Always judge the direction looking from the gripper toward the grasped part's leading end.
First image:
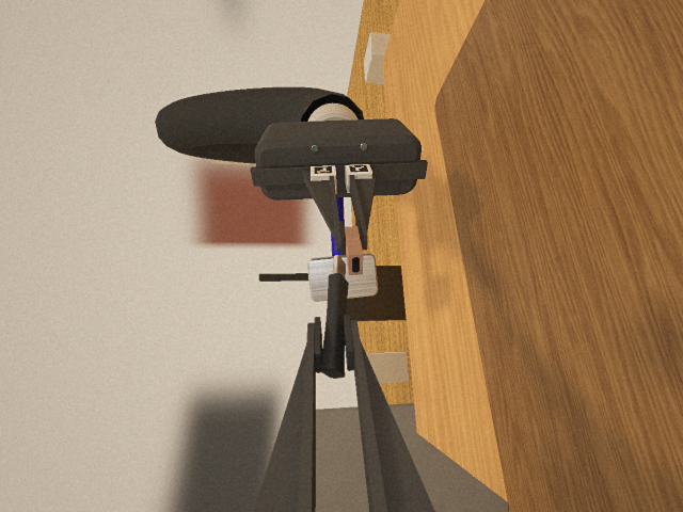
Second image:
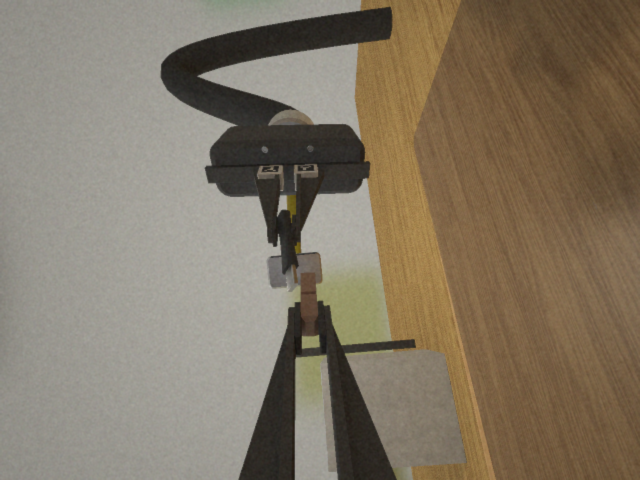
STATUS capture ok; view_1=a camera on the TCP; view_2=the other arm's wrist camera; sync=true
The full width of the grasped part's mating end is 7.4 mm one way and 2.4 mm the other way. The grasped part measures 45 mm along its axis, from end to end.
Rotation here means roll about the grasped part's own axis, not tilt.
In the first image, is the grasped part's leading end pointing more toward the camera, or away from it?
Away

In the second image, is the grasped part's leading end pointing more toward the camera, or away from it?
Toward

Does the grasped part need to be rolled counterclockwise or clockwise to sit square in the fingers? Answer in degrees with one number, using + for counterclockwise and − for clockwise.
-28

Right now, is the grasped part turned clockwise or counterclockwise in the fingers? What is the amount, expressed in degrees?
28° counterclockwise
